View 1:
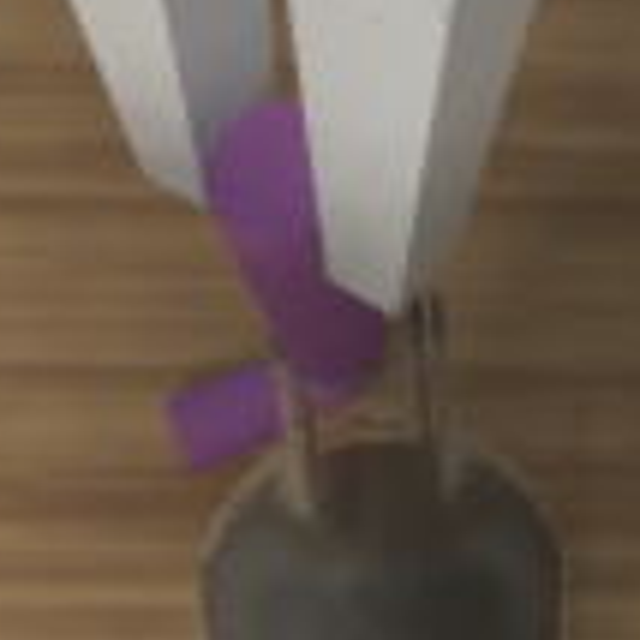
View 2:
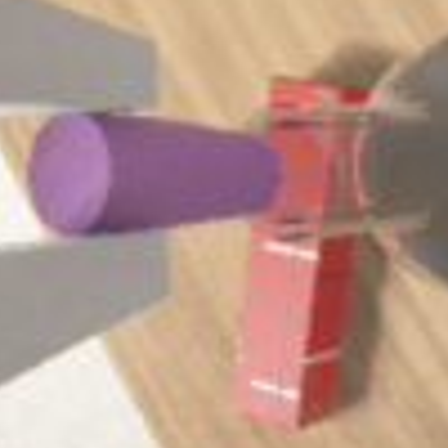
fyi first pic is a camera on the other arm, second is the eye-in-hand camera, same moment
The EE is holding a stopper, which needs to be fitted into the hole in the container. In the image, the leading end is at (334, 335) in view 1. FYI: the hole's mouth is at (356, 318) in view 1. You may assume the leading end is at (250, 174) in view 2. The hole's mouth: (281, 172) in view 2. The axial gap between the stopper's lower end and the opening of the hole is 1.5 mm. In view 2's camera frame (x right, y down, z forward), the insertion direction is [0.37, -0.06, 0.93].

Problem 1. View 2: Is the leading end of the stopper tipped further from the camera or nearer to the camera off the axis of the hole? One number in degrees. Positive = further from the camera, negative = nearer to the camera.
-6

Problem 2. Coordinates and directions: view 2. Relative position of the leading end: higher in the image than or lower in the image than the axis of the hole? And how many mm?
0 mm

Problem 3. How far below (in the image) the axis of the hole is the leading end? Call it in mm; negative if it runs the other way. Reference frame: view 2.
0

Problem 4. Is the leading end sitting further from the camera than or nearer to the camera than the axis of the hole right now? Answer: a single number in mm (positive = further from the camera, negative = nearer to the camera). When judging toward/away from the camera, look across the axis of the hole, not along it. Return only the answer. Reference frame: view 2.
3

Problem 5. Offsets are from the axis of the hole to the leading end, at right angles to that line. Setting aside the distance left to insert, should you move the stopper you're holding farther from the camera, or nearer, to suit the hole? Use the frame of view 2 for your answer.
Nearer

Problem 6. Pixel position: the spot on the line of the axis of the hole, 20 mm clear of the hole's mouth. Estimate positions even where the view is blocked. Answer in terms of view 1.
(343, 185)

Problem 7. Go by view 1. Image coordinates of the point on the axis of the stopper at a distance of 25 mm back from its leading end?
(284, 182)

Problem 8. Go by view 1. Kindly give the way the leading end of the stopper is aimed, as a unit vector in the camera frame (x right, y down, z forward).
[0.10, 0.56, 0.82]

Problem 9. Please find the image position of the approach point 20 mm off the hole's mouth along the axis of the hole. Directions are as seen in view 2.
(171, 178)

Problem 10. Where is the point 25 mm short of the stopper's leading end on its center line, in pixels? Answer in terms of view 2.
(85, 172)

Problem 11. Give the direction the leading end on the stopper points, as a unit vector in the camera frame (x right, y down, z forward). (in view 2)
[0.47, -0.02, 0.88]

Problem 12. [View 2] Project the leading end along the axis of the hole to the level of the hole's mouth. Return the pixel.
(257, 174)

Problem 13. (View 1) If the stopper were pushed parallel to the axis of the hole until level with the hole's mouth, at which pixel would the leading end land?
(335, 344)
